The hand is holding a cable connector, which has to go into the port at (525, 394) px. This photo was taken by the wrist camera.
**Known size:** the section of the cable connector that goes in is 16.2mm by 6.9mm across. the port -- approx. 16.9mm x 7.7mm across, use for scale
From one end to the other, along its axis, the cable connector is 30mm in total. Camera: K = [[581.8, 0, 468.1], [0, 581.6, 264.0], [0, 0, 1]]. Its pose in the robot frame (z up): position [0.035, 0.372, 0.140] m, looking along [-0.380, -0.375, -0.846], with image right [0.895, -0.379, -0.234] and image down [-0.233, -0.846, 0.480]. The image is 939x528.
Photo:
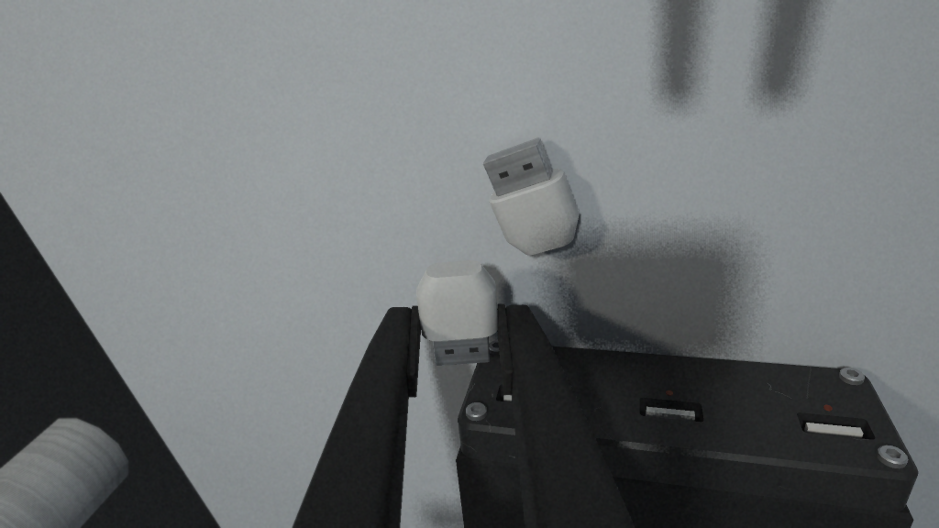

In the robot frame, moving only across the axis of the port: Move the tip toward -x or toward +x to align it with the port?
+x

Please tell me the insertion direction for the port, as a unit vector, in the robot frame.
[-0.31, -0.95, 0.00]

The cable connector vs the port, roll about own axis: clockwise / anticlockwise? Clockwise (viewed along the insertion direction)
anticlockwise

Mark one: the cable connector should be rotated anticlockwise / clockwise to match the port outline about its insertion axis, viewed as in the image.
clockwise

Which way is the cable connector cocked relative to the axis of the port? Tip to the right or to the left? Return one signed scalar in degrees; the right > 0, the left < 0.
0

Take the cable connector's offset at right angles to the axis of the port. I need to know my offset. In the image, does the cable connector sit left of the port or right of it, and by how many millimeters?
Left of it, 17.9 mm

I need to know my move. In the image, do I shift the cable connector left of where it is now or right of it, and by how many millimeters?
Right of it, 17.9 mm

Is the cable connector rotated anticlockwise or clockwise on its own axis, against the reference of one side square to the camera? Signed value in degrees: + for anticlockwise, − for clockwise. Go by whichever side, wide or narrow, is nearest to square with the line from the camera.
-3

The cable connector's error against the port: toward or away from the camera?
Away

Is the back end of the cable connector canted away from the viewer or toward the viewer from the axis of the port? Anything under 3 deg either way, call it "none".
none

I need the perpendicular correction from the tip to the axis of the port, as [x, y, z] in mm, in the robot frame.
[17.7, -5.8, 0.9]
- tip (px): (462, 357)
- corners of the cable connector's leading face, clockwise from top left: (436, 352), (489, 348), (490, 362), (435, 366)
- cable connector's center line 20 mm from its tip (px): (457, 300)
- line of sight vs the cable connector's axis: 53 deg
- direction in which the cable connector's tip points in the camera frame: [0.08, 0.88, 0.46]
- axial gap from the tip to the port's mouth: 11.4 mm
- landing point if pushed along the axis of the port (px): (465, 387)
